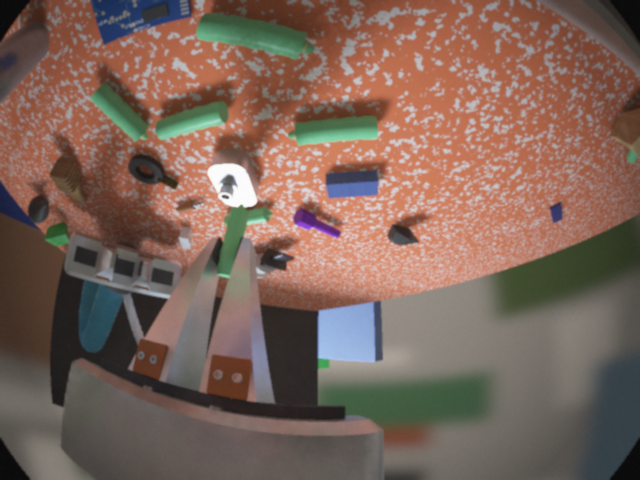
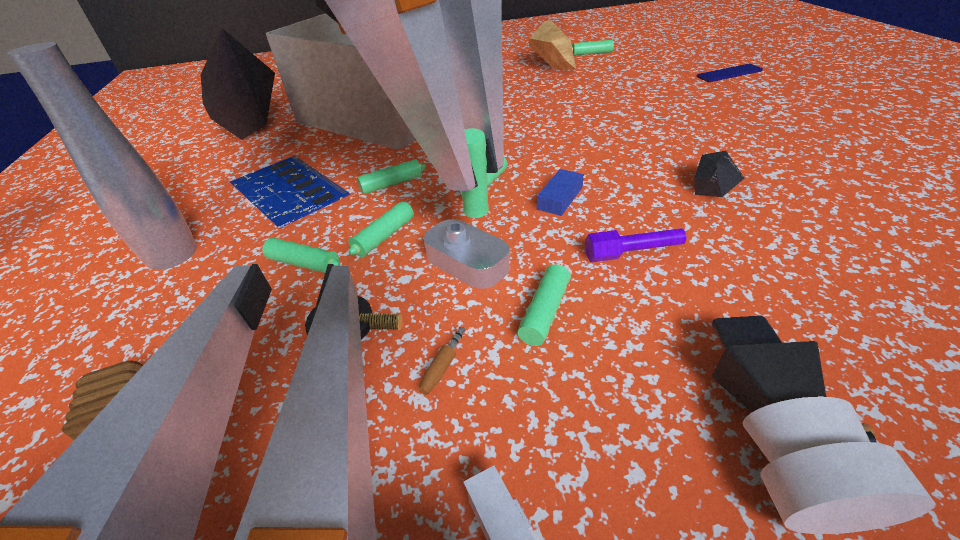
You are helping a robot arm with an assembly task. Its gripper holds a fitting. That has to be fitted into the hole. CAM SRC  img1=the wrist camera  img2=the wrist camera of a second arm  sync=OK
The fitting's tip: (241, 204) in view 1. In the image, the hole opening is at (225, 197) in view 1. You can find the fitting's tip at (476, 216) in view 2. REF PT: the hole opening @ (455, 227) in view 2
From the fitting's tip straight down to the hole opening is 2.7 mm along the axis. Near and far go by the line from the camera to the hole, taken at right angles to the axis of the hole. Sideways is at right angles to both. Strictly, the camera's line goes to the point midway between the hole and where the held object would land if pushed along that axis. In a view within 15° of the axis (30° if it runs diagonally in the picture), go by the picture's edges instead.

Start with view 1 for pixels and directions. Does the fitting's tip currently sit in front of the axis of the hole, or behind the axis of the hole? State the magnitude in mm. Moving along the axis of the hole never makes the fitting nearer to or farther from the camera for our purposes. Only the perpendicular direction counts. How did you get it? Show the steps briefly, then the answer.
View 1: tip at (241, 204), hole at (225, 197)
View 2: tip at (476, 216), hole at (455, 227)
Let g be the gap along the axis, d the offset away from view 1's camera, and s the offset to the right in view 1
s ≈ 12.1 mm
In view 1 it looks 2.3 mm out along the axis: 0.85 g + 0.53 d - 0.02 s = 2.3
In view 2 it looks 4.1 mm out along the axis: 0.81 g - 0.56 d + 0.2 s = 4.1
Solving: g = 2.6 mm, d = 0.7 mm
So: Behind, 0.7 mm
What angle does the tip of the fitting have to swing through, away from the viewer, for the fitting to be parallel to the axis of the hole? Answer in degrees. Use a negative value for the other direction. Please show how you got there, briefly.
If it were straight, the fitting would be seen about 59° from end-on
It's seen about 66° from end-on
Its rear end leans 66 - 59 = 7° away from the viewer, so its tip points toward the viewer
So: +7
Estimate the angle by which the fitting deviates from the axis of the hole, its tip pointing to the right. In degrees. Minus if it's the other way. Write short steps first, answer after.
Tip at (241, 204)
30 mm back along its center line: (232, 247)
If it were straight, that would be at (234, 246)
The difference has a component of 2.0 px to the left
At about 1.59 px/mm, that's 2.0 / 1.59 = 1.3 mm
Its rear end leans asin(1.3 / 30) = 2° that way, so its tip points to the right
So: +2
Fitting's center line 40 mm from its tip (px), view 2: (472, 151)
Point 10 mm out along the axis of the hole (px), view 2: (453, 211)
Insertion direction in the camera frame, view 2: [0.07, 0.74, 0.67]
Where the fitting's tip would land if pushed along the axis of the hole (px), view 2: (476, 221)
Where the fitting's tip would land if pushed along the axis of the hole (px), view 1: (242, 201)
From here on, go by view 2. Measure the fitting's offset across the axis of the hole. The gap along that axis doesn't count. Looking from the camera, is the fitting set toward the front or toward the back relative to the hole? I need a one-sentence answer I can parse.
It is set toward the back.
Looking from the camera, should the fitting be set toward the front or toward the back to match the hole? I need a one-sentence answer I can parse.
It should be set toward the front.
